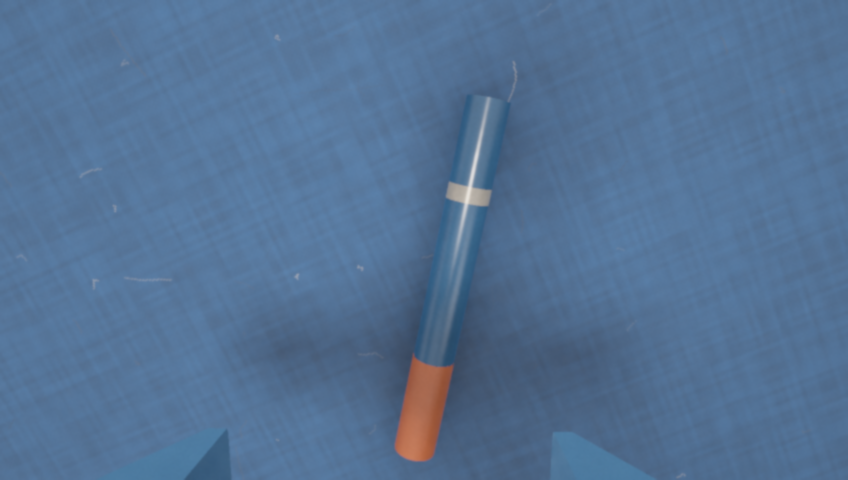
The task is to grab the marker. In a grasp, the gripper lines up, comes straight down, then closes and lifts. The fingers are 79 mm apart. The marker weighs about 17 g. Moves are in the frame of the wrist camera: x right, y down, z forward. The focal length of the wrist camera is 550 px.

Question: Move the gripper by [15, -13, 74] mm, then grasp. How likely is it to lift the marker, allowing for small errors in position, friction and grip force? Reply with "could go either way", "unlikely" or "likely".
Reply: could go either way
